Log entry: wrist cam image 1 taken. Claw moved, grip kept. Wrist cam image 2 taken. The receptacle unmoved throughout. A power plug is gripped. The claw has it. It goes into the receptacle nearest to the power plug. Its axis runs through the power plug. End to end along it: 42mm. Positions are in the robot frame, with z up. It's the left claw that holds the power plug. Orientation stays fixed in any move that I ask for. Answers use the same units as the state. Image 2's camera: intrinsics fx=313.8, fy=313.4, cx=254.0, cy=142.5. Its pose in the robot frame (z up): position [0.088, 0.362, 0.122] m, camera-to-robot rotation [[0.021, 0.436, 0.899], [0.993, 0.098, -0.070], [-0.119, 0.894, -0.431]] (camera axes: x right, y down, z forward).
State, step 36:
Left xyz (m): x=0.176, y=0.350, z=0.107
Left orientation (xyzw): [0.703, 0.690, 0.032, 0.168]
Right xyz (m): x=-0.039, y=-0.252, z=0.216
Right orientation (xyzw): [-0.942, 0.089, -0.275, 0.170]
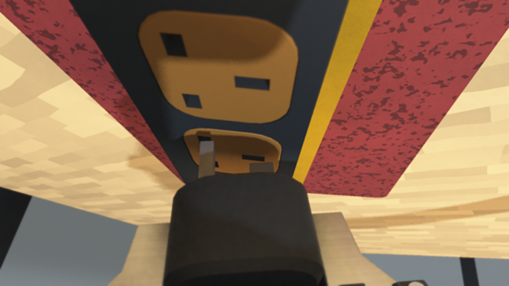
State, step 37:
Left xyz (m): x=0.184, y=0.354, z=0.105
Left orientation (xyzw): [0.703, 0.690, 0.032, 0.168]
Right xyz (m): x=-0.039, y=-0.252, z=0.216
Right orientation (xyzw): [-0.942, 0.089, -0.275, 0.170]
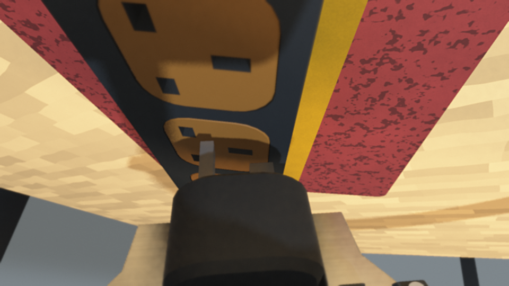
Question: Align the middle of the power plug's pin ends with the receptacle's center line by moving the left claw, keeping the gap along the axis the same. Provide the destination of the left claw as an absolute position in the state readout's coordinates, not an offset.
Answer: x=0.185, y=0.346, z=0.105
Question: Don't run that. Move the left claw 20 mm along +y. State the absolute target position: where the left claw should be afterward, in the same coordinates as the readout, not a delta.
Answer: x=0.184, y=0.374, z=0.105
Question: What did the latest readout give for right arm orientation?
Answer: [-0.942, 0.089, -0.275, 0.170]
